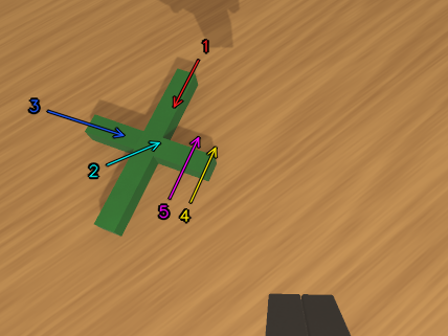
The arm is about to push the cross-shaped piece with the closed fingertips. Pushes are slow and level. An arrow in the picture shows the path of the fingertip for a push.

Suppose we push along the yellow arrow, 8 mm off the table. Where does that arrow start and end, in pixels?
From (190, 202) to (215, 147)

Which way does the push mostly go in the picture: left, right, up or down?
up

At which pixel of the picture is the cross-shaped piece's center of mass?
(151, 147)

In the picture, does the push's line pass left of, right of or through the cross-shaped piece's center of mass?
Right of it

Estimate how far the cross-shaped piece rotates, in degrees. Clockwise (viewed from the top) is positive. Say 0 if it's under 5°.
-25
